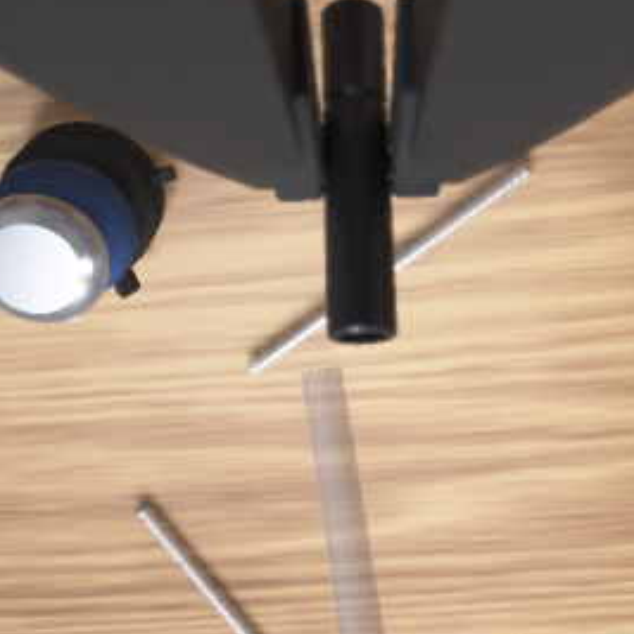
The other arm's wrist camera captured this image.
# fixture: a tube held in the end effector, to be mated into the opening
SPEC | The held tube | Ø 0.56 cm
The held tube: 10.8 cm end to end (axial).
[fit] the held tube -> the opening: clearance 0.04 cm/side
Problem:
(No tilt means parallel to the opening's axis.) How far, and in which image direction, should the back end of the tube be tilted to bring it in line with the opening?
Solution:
8° to the left
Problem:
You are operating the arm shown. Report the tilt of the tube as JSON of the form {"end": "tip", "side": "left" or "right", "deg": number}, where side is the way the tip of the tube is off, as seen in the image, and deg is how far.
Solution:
{"end": "tip", "side": "left", "deg": 8}
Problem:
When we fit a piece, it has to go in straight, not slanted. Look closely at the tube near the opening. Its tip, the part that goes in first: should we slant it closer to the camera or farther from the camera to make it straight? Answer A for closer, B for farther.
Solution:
B
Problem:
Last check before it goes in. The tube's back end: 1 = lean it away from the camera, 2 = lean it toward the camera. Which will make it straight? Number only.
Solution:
2
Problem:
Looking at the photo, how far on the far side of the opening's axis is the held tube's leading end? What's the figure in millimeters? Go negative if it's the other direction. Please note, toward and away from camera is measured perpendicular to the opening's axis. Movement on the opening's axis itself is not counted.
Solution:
13
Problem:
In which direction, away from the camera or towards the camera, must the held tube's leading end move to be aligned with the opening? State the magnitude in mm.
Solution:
13 mm towards
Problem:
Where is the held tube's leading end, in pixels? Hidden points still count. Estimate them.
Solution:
(321, 371)
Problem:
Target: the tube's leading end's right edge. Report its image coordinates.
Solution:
(341, 367)
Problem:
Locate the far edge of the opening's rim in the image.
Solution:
(361, 343)
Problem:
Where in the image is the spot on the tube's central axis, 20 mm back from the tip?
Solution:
(345, 524)
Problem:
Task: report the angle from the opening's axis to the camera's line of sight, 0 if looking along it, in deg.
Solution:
78
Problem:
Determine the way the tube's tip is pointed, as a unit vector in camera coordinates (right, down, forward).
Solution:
[-0.17, -0.95, 0.26]
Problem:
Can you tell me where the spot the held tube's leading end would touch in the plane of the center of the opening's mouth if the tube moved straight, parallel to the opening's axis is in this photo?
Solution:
(321, 359)
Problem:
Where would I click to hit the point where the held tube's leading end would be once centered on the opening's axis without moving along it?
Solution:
(362, 350)
